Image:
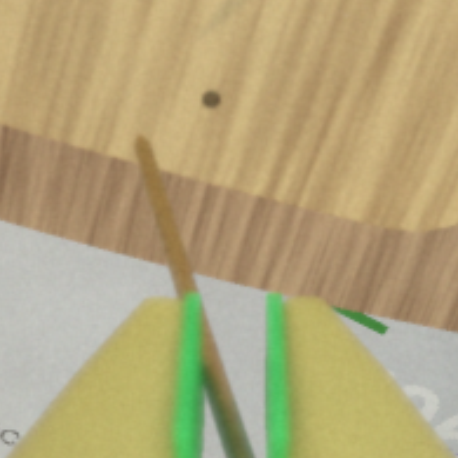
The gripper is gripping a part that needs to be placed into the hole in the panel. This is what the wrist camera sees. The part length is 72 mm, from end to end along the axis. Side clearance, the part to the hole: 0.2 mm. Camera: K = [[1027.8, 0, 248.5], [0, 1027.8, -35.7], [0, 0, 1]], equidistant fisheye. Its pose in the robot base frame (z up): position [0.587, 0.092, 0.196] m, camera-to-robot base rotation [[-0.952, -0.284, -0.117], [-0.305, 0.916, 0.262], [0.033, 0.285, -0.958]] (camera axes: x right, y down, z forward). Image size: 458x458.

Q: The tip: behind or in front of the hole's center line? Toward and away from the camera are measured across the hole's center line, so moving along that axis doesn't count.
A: Behind
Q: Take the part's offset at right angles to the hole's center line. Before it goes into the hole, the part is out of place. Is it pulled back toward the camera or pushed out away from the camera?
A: Pushed out
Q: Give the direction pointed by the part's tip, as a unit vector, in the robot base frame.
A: [0.19, 0.05, -0.98]
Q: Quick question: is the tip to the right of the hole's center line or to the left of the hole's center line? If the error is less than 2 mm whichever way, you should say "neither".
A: Left
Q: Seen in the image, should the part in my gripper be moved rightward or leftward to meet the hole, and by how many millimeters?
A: Rightward, 9.1 mm
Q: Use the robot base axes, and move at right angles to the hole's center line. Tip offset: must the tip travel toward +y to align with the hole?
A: No
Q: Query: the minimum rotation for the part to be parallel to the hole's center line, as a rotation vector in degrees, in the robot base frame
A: [-3, 11, 0]
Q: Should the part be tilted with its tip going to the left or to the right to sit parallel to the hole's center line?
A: Right
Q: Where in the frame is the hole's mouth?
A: [211, 99]
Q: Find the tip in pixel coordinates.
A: [139, 134]
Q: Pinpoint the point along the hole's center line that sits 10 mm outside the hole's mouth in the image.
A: [211, 131]
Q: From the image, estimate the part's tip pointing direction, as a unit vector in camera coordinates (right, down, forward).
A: [-0.23, -0.29, 0.93]
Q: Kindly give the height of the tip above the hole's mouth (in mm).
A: 7.8 mm
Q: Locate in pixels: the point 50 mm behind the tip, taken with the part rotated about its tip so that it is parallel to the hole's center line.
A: [104, 384]
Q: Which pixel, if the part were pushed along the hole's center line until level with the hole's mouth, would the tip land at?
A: [143, 109]
